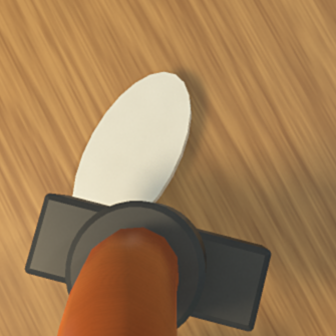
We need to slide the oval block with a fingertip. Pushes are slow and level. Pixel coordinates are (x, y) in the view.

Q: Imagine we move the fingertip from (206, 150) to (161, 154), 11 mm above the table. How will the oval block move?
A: It slides along with almost no turn.
